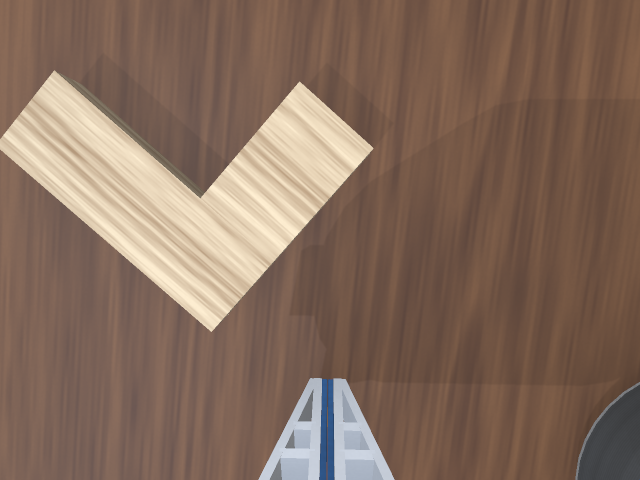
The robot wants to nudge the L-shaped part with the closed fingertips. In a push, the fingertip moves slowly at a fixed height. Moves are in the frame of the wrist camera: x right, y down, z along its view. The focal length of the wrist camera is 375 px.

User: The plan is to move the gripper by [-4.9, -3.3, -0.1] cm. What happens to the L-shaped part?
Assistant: It slides, and turns clockwise by about 25° (seen from above).
